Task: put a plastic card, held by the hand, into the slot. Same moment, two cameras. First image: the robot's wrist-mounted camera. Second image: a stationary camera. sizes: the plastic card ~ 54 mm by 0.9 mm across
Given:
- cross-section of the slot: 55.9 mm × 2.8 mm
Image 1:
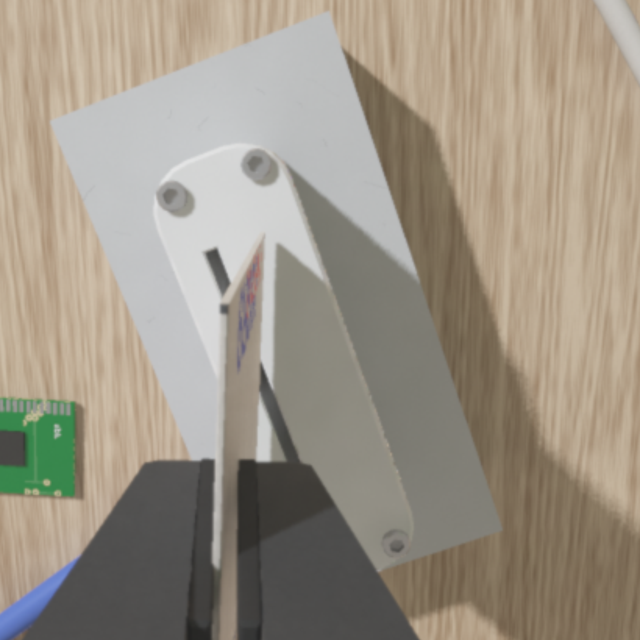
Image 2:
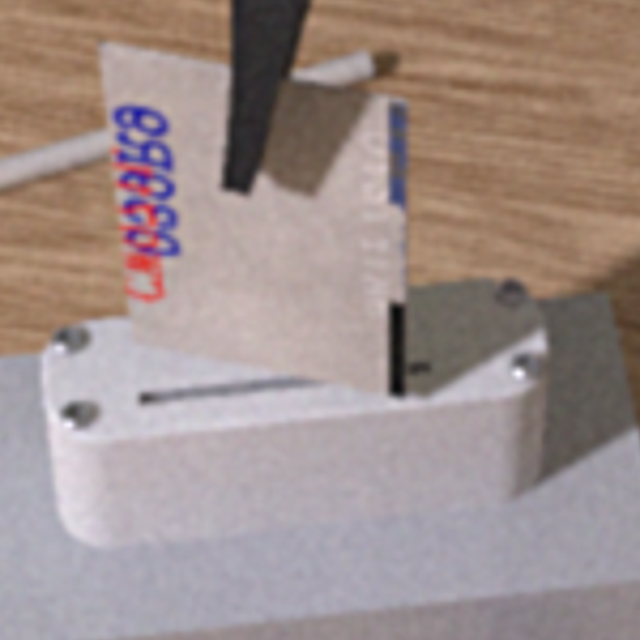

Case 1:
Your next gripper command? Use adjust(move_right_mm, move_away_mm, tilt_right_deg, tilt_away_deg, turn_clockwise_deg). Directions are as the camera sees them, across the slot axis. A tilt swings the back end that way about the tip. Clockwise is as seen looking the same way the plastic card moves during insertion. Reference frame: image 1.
adjust(0.6, 3.2, 1, 1, -23)
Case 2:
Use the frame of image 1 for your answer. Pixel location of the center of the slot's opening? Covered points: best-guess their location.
(259, 375)
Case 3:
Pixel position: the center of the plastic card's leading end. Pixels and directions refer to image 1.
(258, 363)
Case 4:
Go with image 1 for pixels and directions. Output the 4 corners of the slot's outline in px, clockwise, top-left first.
(204, 252), (217, 248), (311, 489), (299, 493)
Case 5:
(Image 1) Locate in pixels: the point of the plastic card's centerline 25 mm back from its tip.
(251, 397)
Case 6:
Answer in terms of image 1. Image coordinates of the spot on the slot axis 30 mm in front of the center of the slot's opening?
(254, 421)
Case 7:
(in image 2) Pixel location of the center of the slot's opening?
(286, 381)
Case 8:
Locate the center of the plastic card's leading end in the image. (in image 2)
(268, 369)
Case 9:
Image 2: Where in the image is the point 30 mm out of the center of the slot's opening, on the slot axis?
(284, 285)
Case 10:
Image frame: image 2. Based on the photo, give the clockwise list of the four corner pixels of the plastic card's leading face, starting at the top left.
(141, 341), (399, 394), (398, 398), (140, 344)
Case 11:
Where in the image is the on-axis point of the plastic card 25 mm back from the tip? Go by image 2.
(264, 290)
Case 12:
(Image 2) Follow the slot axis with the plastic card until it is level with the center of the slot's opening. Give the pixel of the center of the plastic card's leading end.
(269, 379)
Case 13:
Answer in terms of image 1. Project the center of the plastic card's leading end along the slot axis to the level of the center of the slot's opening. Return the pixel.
(258, 360)
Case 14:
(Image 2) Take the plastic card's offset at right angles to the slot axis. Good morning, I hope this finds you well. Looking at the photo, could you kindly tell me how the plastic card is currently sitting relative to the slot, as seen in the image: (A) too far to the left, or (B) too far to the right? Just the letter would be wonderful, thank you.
A
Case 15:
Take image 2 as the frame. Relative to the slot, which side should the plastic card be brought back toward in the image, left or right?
Right
